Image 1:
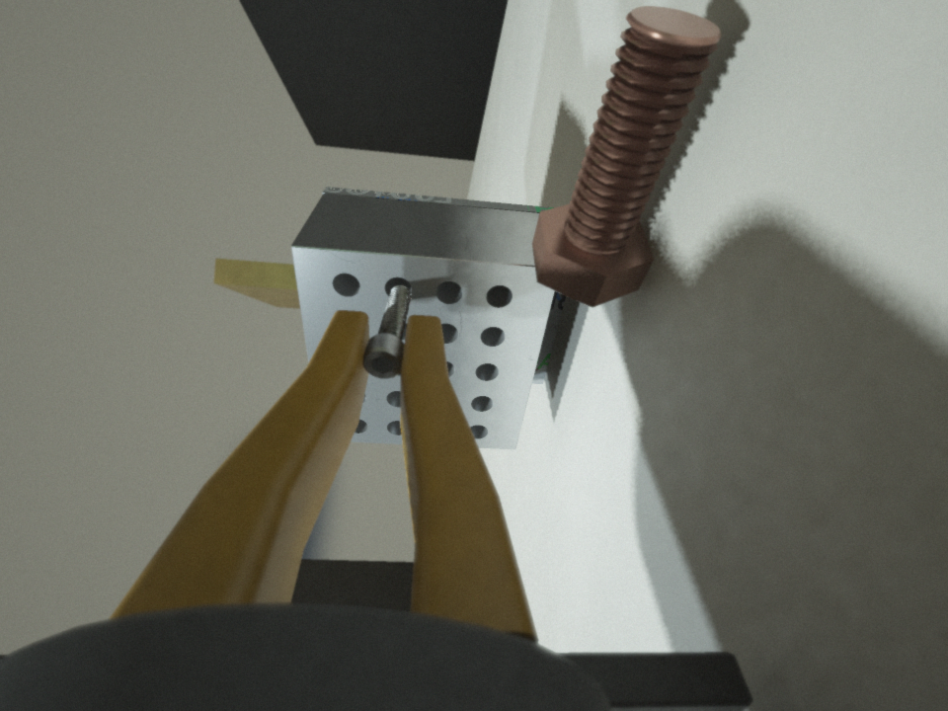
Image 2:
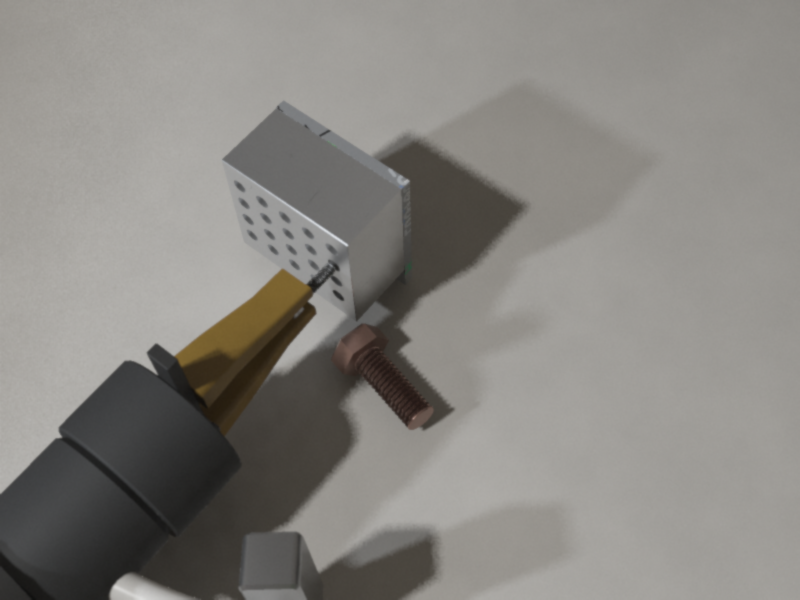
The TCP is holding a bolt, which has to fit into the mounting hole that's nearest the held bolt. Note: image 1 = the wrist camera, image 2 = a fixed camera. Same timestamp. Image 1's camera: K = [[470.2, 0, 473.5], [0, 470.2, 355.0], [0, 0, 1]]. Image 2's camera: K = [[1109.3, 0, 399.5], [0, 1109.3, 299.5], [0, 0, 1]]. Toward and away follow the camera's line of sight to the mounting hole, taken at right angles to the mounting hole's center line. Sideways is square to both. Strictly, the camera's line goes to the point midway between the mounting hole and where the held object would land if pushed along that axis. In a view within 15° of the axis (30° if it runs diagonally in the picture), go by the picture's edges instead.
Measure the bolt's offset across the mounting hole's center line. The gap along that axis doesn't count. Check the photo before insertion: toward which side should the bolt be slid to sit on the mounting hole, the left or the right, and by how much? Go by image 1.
The left, 1 mm

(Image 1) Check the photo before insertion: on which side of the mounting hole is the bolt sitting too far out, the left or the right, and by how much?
The right, 1 mm

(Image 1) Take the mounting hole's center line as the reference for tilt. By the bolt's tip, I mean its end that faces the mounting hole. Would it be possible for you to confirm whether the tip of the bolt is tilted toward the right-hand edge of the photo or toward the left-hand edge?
It is tilted toward the right-hand edge.

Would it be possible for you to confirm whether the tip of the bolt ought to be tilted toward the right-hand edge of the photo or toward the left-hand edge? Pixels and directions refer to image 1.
It ought to be tilted toward the left-hand edge.

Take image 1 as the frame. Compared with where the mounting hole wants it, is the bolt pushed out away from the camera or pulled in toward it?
Pushed out
